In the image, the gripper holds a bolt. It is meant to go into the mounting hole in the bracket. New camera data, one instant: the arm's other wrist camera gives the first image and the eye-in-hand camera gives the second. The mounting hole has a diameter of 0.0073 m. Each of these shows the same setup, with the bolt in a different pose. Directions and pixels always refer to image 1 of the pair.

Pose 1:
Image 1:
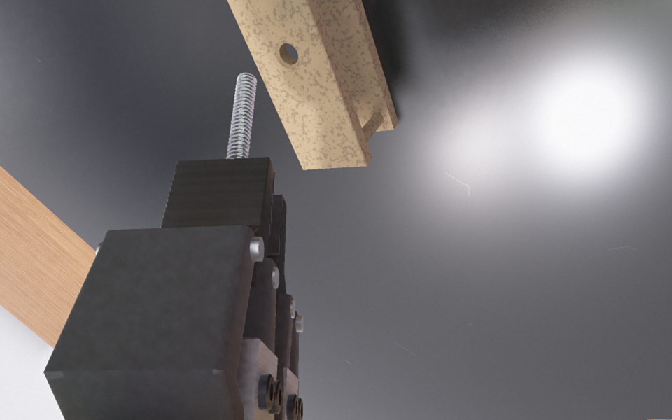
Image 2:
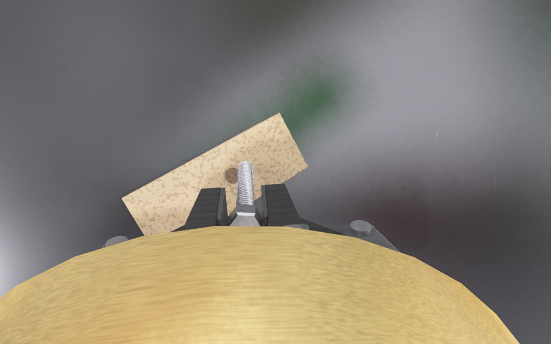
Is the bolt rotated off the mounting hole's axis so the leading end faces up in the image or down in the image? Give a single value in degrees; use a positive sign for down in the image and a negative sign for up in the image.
-31

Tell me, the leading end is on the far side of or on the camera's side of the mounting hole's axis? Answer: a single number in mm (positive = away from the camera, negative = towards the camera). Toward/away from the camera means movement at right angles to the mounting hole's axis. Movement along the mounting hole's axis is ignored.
2

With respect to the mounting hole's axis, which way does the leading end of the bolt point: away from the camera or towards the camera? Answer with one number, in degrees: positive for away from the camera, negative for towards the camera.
8

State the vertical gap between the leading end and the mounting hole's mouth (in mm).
20 mm

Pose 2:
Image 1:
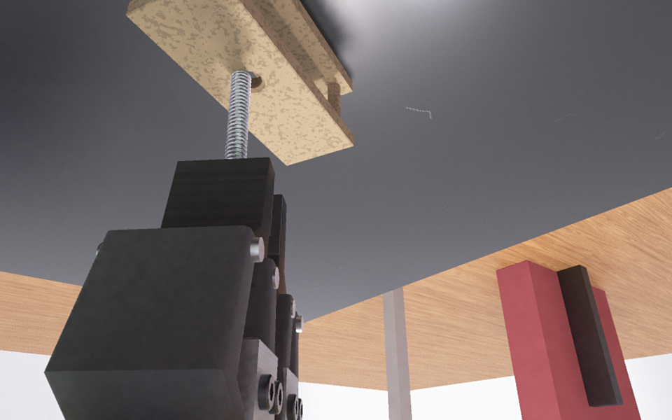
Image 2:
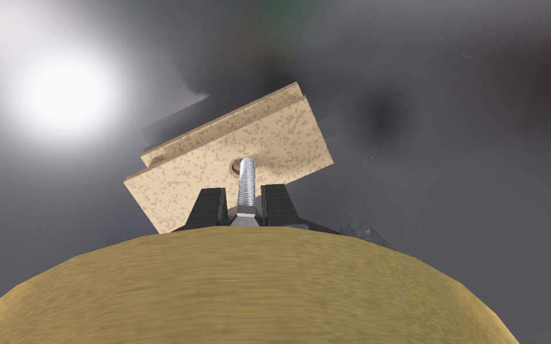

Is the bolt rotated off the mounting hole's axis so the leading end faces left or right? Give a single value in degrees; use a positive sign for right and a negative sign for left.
-3

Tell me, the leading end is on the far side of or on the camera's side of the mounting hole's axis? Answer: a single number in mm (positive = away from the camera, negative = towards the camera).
-2

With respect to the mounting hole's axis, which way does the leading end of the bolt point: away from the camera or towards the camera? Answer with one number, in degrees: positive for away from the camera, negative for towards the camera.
-1

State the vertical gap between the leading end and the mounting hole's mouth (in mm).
0 mm

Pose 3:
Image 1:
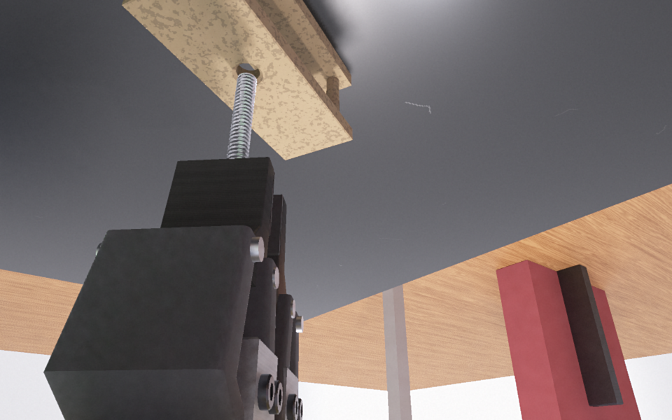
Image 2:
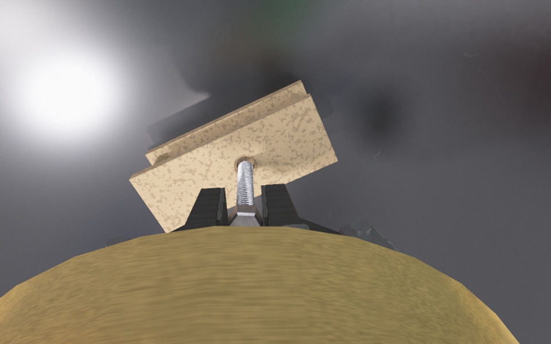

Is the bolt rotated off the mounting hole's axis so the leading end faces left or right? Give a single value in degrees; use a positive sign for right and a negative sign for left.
0

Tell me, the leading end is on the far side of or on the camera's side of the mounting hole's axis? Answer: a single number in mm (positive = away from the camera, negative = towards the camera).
0

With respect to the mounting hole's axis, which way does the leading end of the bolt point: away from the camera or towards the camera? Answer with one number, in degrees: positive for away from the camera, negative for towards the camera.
0

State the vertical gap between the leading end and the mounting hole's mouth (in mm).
2 mm

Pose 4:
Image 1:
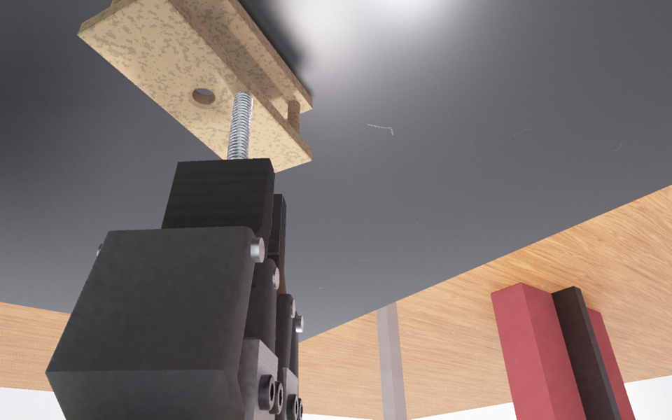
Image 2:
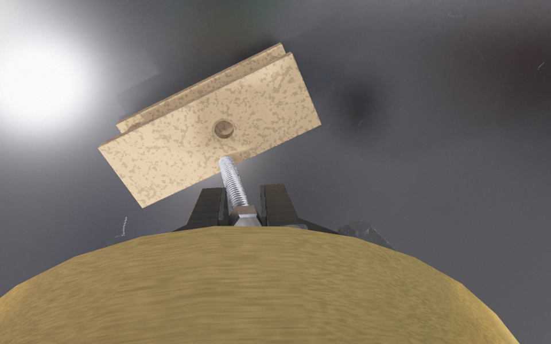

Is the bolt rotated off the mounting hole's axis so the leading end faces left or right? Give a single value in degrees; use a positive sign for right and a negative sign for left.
0

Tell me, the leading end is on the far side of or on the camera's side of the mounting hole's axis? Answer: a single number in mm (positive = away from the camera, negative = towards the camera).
-4

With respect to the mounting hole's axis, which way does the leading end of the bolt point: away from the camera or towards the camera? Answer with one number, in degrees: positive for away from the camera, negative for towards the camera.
8

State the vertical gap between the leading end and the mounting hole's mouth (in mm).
1 mm

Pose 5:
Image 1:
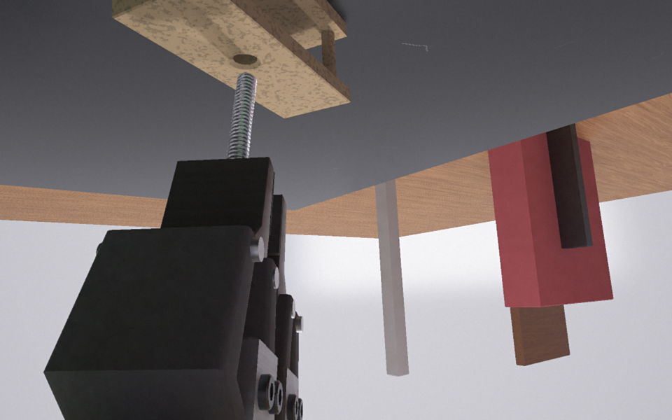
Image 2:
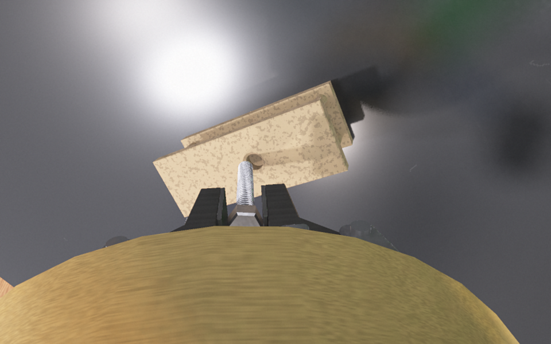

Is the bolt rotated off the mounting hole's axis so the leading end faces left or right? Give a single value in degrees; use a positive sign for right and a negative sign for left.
6

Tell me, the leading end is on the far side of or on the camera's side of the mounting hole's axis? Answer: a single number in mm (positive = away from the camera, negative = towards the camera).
2

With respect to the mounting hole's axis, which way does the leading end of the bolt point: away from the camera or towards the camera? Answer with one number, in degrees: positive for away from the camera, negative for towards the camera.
17

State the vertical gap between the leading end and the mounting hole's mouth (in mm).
4 mm

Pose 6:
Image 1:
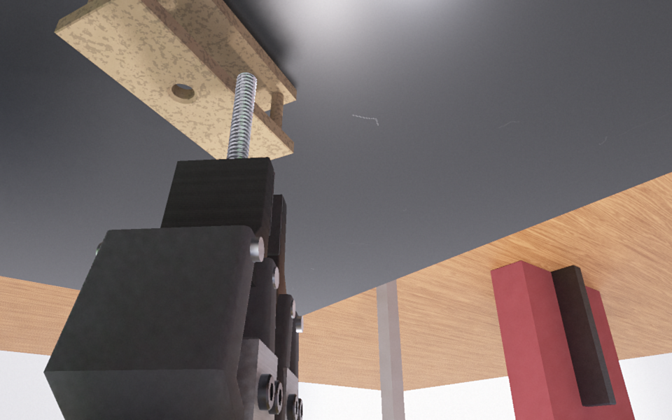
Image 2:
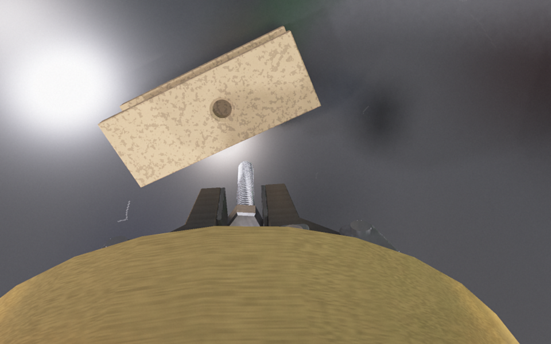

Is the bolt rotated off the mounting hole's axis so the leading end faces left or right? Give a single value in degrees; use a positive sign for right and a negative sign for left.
0

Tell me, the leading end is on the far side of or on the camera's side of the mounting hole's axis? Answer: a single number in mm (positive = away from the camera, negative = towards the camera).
-16

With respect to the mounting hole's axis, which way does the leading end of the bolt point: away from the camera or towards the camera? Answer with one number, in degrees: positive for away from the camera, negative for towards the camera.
0

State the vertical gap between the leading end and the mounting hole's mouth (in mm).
2 mm
